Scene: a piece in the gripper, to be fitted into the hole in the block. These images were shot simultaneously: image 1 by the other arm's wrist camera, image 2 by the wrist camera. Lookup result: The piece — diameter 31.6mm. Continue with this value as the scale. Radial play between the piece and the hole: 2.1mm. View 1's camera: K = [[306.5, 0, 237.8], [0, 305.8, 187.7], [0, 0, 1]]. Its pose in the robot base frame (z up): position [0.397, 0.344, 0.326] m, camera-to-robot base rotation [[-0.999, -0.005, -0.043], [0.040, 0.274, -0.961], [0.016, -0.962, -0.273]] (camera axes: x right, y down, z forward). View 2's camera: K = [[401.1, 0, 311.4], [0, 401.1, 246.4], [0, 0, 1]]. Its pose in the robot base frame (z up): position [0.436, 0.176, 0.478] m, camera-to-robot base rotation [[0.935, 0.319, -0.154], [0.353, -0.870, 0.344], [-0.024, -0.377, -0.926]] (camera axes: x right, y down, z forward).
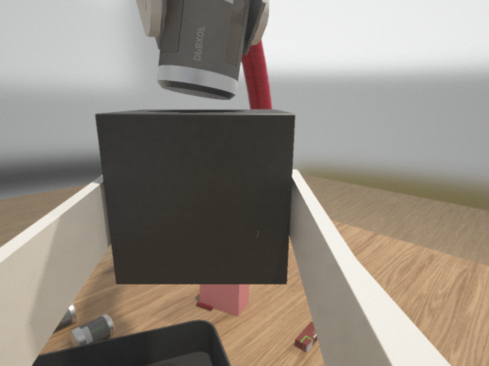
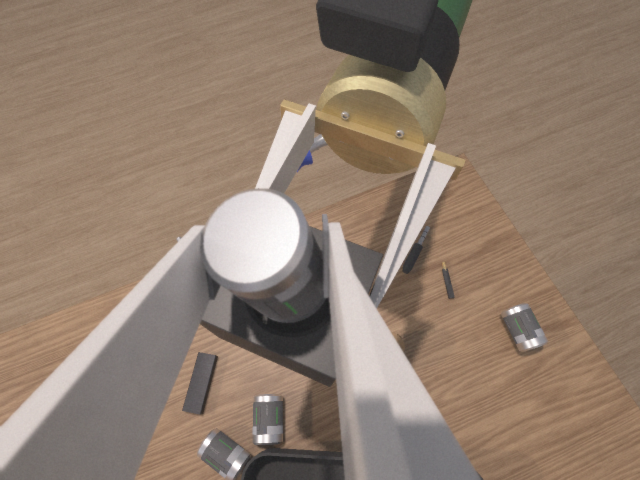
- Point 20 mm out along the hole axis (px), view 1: (194,58)
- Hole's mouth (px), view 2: (292,287)

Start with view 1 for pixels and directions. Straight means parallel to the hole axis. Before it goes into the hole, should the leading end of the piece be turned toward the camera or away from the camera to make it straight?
away
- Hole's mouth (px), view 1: (196,110)
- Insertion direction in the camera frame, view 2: [0.01, 0.37, 0.93]
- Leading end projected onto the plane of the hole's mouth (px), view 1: (197,110)
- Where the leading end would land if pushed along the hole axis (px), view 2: (291,287)

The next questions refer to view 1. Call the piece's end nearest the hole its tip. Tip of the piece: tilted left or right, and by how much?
Left by 10°
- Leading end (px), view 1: (196,93)
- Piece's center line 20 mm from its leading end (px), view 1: (203,41)
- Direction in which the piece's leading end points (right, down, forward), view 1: [-0.16, 0.97, 0.20]
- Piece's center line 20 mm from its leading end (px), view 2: (277,266)
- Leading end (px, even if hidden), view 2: (290,282)
